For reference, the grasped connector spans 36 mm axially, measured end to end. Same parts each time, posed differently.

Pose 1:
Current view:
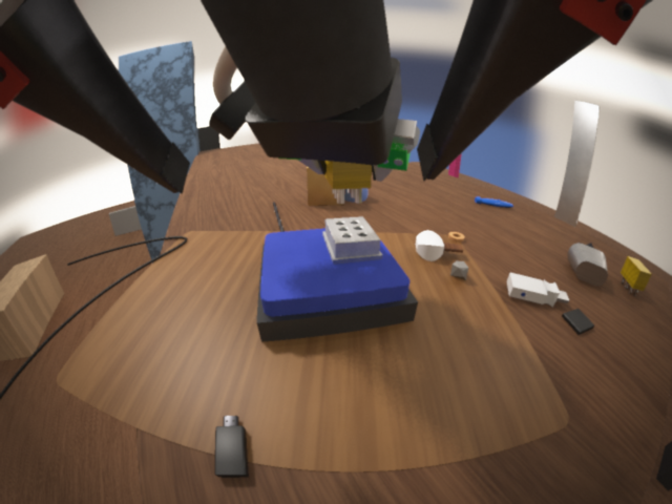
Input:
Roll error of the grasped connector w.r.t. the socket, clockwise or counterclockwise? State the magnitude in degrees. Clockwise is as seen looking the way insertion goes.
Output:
clockwise, 1.3°
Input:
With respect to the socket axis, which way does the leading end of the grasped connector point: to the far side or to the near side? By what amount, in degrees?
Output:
0.0°
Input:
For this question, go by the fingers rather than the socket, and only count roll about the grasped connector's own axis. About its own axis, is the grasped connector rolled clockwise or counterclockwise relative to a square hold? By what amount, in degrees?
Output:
counterclockwise, 30.4°
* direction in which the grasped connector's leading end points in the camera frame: [0.00, 0.87, 0.49]

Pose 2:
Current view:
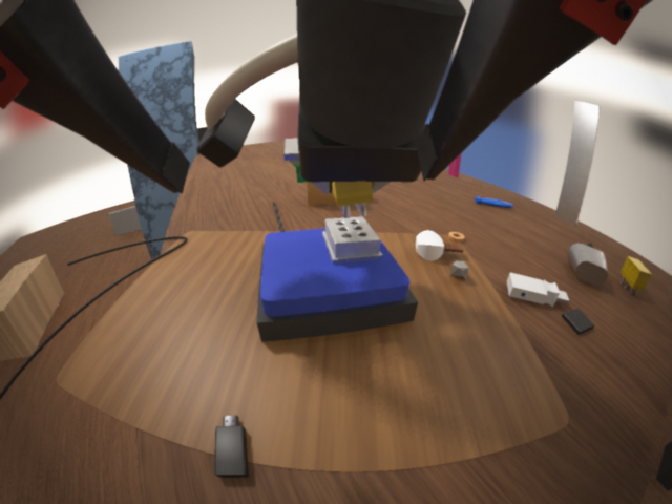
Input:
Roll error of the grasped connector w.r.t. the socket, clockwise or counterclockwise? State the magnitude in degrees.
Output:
clockwise, 6.0°
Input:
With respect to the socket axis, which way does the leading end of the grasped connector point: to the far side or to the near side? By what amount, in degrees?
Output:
near side, 1.6°
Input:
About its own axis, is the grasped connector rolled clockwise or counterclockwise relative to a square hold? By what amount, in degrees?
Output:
clockwise, 0.2°
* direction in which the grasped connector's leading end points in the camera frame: [0.12, 0.89, 0.45]

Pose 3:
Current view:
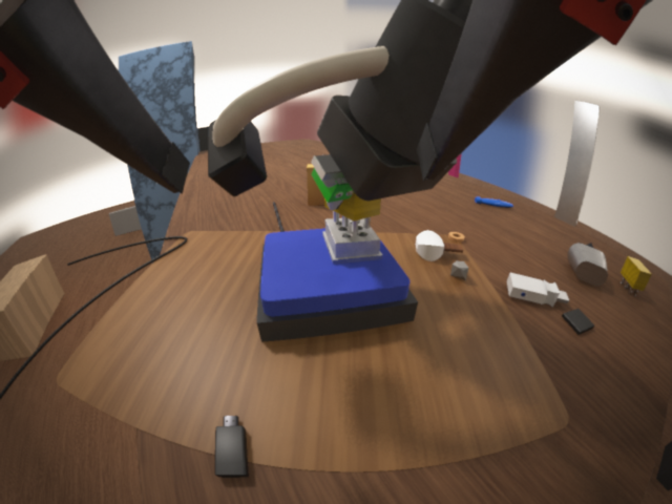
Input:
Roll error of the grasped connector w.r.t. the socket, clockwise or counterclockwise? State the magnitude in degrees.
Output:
counterclockwise, 23.9°
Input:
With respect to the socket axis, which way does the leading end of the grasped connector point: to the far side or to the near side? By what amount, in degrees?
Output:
0.0°
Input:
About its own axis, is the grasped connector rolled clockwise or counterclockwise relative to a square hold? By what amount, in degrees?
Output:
0.0°
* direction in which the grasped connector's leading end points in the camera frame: [0.00, 0.87, 0.49]

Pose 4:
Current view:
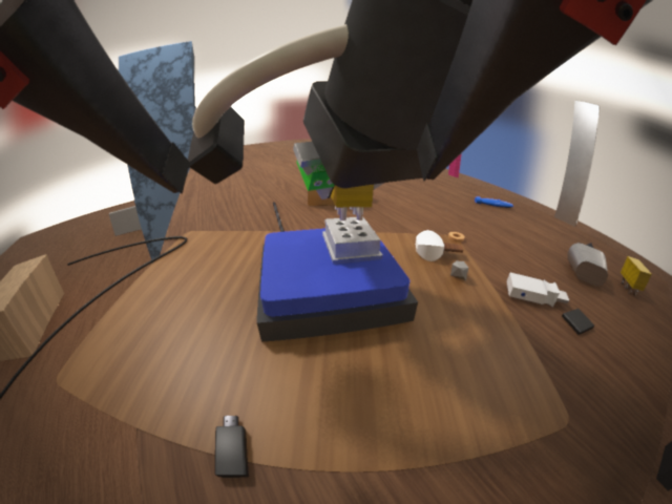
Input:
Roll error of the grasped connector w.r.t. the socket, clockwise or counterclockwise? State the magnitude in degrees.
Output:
clockwise, 2.4°
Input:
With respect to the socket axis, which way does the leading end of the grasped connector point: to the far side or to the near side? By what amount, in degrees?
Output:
near side, 0.9°
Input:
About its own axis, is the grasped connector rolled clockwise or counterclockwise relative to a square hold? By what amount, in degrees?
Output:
clockwise, 16.9°
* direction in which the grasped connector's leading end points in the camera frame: [-0.04, 0.88, 0.47]

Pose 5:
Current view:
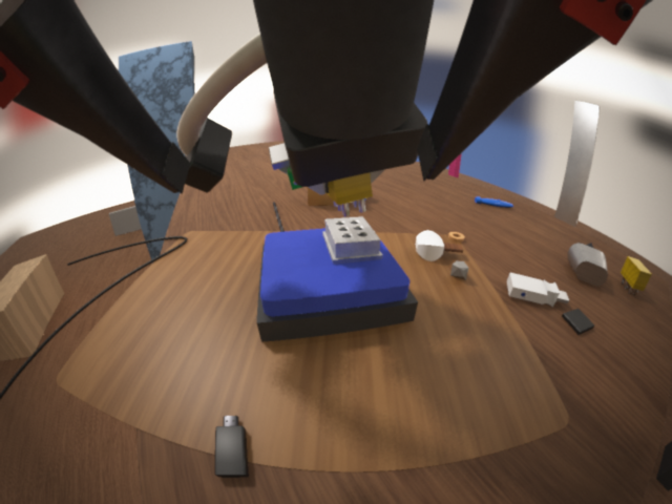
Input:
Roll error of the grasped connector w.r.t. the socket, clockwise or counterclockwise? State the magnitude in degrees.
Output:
counterclockwise, 4.9°
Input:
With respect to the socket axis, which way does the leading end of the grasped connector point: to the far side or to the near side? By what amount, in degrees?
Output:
far side, 2.6°
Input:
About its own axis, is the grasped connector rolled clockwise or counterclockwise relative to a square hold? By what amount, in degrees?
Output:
counterclockwise, 4.8°
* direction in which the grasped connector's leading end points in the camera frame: [0.17, 0.84, 0.51]

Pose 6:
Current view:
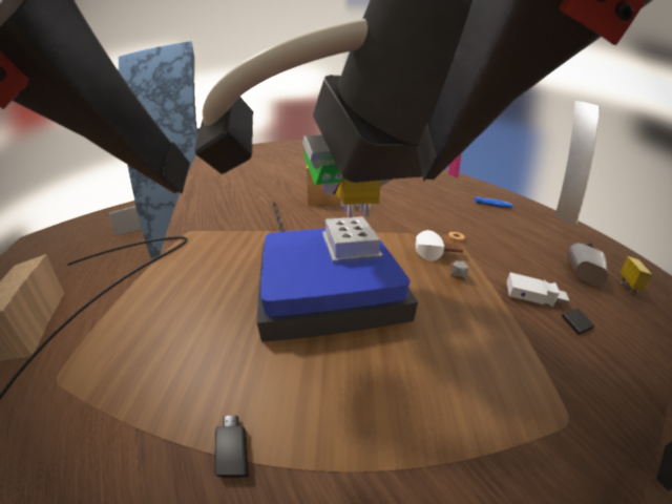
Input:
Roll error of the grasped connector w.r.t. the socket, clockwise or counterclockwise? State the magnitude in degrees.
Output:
clockwise, 0.5°
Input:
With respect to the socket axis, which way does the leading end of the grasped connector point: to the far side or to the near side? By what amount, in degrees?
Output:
0.0°
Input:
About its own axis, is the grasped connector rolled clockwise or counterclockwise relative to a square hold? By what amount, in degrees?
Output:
clockwise, 15.6°
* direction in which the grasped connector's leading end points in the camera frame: [0.00, 0.87, 0.49]
